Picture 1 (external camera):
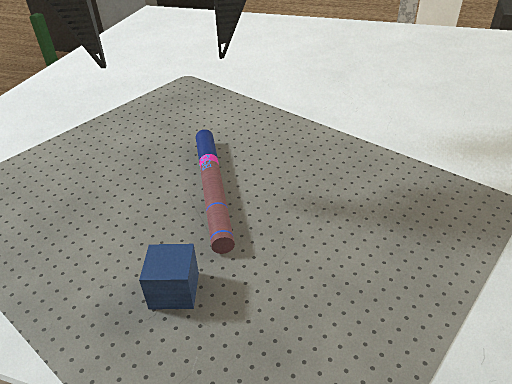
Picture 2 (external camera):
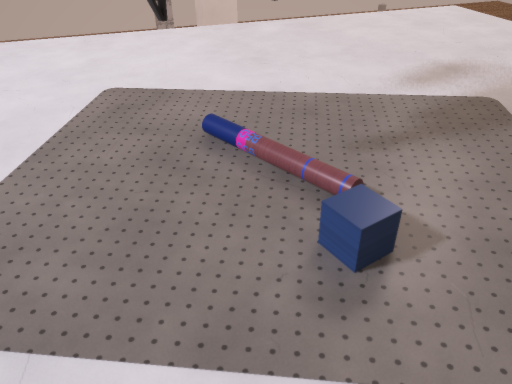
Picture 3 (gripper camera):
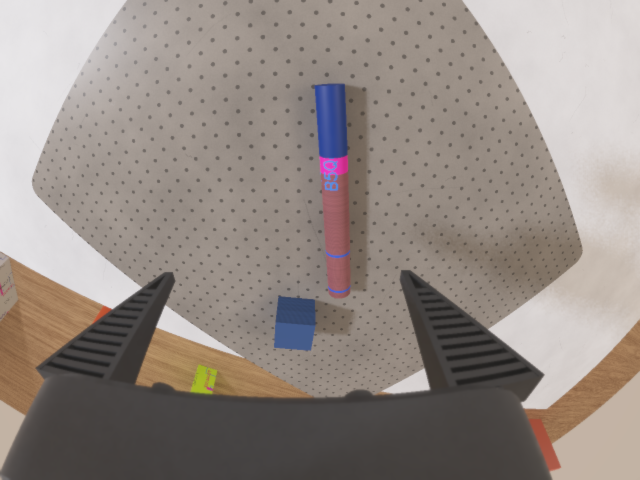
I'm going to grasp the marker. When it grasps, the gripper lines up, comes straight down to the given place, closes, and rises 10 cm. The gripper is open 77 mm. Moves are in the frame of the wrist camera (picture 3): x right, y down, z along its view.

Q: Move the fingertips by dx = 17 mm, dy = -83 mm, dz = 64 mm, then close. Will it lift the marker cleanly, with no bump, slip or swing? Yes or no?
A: Yes

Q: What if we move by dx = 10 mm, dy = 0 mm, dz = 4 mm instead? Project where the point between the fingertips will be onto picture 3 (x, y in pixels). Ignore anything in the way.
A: (315, 276)

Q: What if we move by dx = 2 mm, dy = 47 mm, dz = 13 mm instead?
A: (294, 389)

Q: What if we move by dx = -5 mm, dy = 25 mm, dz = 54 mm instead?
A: (286, 313)

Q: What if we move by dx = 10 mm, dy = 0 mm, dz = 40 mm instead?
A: (315, 267)

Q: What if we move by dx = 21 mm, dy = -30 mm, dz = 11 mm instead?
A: (346, 190)

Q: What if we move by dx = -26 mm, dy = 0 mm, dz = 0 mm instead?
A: (208, 275)

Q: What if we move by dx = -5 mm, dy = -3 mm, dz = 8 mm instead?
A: (271, 266)

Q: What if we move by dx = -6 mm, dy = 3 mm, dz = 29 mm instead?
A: (278, 277)
